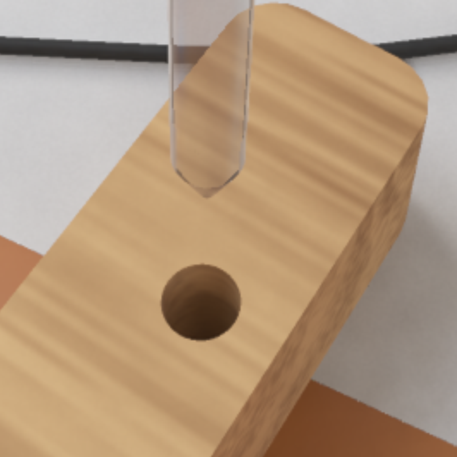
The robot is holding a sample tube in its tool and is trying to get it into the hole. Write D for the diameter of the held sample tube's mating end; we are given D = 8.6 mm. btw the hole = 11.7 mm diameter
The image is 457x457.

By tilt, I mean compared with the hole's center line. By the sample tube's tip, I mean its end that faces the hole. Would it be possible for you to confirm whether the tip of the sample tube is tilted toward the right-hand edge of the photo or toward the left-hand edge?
It is tilted toward the left-hand edge.
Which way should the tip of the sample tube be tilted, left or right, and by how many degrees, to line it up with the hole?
Right, 1.5 degrees
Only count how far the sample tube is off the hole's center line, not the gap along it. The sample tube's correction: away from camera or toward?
Away from the camera.
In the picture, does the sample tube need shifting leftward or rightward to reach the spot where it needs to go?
It needs shifting leftward.
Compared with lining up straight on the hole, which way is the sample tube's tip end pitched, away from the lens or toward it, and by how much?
Toward the lens, 2.2°
